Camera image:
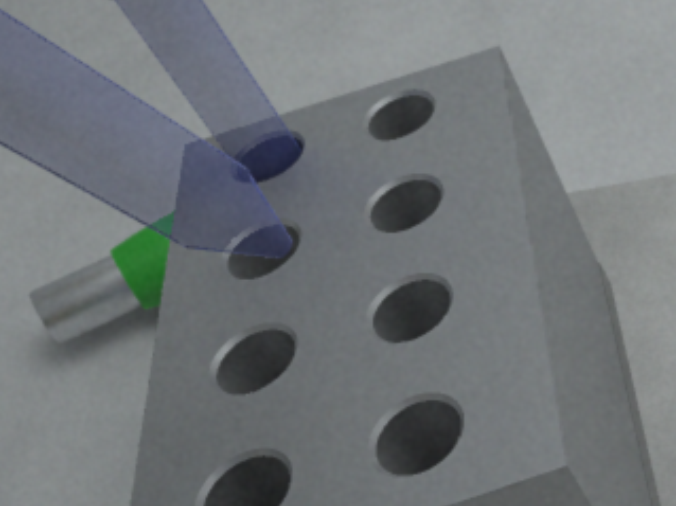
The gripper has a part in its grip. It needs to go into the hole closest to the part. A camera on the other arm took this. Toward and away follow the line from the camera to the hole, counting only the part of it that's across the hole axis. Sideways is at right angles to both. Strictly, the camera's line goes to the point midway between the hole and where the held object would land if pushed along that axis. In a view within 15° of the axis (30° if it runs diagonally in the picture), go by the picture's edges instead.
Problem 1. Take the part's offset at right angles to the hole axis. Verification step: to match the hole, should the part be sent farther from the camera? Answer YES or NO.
NO
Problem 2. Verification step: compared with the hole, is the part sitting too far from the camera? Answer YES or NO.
YES
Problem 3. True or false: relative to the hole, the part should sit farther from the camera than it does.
False
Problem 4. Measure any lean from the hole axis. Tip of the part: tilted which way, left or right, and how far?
20° to the right
